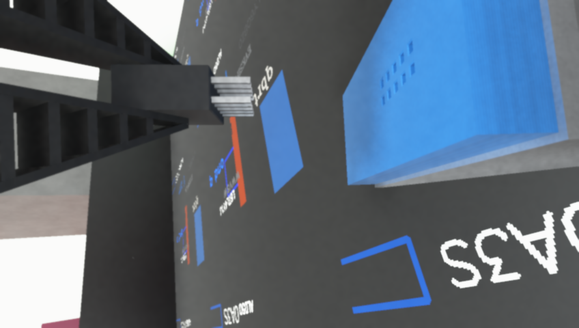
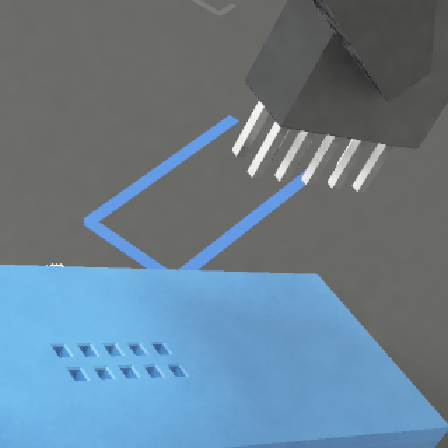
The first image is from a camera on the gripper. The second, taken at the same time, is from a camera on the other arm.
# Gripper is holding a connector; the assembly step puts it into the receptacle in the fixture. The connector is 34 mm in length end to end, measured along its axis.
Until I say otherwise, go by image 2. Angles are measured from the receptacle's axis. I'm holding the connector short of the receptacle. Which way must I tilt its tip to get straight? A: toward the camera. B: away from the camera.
A

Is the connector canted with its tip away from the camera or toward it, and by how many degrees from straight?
Tip away from the camera, 3°

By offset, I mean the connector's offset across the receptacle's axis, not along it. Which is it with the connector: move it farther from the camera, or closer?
Move it closer to the camera, 10.3 mm.

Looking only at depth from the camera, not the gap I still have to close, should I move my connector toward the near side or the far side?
Toward the near side.

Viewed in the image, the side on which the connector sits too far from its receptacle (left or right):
Right

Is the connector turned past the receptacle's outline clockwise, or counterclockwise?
clockwise

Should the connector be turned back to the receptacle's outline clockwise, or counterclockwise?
counterclockwise

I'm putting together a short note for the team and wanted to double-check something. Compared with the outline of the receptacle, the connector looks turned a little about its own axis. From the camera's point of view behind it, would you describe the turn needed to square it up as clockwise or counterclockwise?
Counterclockwise
